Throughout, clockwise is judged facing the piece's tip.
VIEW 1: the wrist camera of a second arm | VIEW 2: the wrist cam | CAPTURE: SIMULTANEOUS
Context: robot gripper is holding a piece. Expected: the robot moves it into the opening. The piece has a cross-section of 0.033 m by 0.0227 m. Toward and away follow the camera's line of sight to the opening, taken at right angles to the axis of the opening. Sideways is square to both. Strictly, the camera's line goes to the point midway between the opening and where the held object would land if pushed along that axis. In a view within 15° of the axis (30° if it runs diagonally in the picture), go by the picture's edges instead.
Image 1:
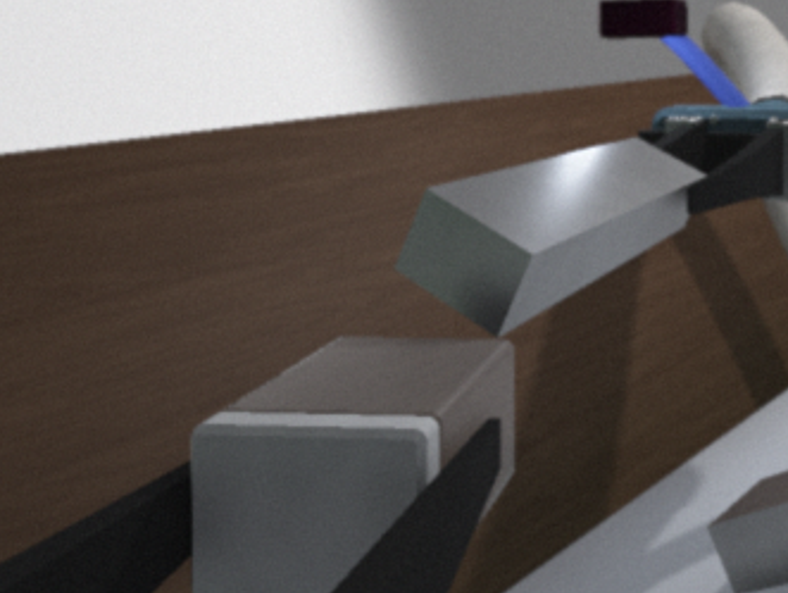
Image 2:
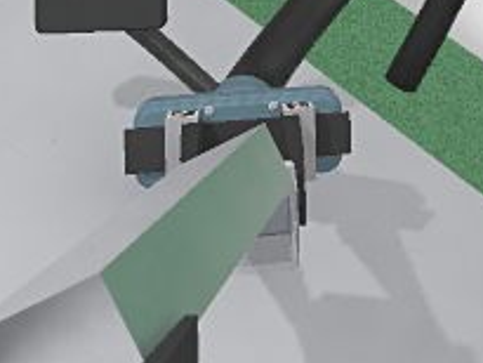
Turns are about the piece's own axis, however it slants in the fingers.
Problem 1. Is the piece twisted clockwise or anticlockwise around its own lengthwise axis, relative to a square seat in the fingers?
clockwise
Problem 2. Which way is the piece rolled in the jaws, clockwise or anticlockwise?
clockwise
